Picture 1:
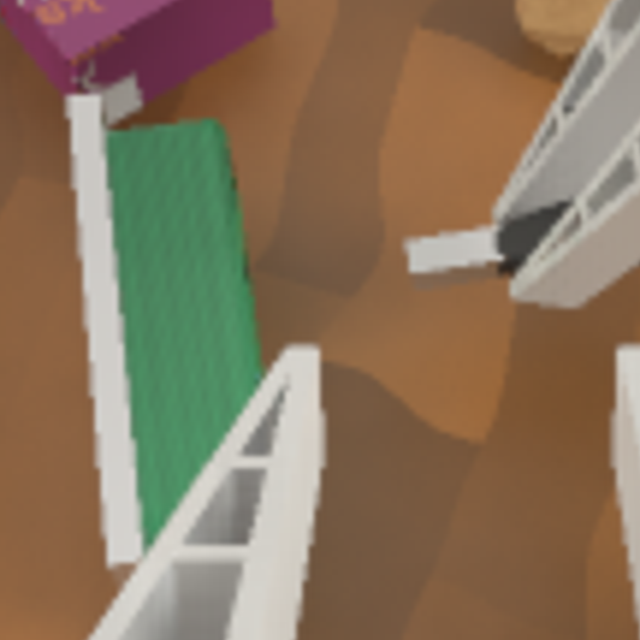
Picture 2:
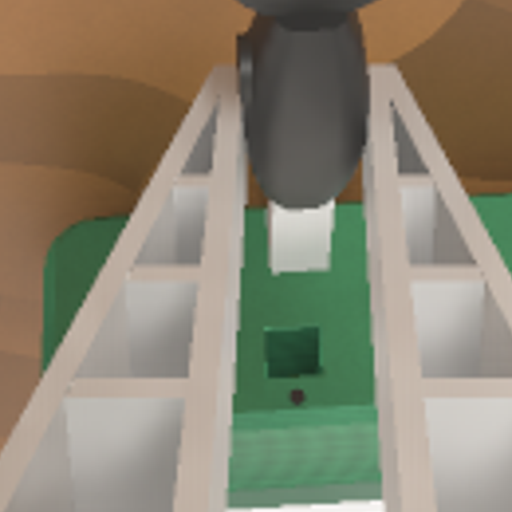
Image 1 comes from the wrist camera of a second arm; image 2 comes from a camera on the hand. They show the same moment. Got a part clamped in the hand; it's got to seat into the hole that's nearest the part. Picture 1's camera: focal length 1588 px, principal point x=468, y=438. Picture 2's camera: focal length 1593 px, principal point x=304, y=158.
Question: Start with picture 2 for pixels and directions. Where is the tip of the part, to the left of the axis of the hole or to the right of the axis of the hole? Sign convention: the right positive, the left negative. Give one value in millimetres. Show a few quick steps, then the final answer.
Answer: Tip at x=297, y=247, hole at x=293, y=351
Gap along the axis ≈ 27.2 mm
Pushed straight in, it lands at x=297, y=362
Its miss has a component of 4.3 px to the right
Scale that way ≈ 7.95 px/mm
Offset = 4.3 / 7.95 = 0.5 mm
So: 0.5

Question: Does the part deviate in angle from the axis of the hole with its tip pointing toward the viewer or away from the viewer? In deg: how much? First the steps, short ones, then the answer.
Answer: If it were straight, the part would be seen about 32° from end-on
It's seen about 27° from end-on
Its rear end leans 32 - 27 = 5° toward the viewer, so its tip points away from the viewer
So: 5° away

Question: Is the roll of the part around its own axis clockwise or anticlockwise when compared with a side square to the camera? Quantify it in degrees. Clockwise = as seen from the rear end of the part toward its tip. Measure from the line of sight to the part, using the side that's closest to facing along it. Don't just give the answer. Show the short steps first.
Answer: Across its tip, its midline runs from x=268, y=249 to x=325, y=245
Square to the camera, that would run from x=268, y=245 to x=325, y=248
So it's rolled about 8° anticlockwise
So: 8° anticlockwise

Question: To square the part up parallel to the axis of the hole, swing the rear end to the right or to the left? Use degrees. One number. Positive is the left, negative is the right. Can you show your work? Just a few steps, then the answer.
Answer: Tip at x=297, y=247
30 mm back along its center line: x=304, y=103
If it were straight, that would be at x=295, y=81
The difference has a component of 8.7 px to the right
At about 10.45 px/mm, that's 8.7 / 10.45 = 0.8 mm
Its rear end leans asin(0.8 / 30) = 2° that way, so its tip points to the left
So: 2

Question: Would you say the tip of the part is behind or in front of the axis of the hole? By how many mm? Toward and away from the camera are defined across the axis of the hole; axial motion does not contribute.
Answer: 1.5 mm in front

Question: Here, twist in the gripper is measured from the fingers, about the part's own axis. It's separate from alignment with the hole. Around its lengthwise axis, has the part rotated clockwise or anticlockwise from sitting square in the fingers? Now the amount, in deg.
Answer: 5° anticlockwise
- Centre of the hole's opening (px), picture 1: x=248, y=291
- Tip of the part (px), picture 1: x=409, y=266
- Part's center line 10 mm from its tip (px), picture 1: x=468, y=257
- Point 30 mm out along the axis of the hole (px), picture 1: x=425, y=266
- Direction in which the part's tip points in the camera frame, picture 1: [-0.99, 0.16, 0.00]
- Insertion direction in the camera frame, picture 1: [-0.99, 0.15, -0.09]
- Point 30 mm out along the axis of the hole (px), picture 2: x=291, y=222
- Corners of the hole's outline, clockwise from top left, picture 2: x=264, y=329, x=318, y=325, x=322, y=374, x=267, y=377
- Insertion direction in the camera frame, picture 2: [0.00, 0.58, 0.82]
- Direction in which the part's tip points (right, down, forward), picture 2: [-0.03, 0.51, 0.86]
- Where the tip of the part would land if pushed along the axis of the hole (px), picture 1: x=247, y=288

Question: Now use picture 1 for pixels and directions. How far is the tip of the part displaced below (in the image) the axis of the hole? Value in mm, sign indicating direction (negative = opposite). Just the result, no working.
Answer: -0.4
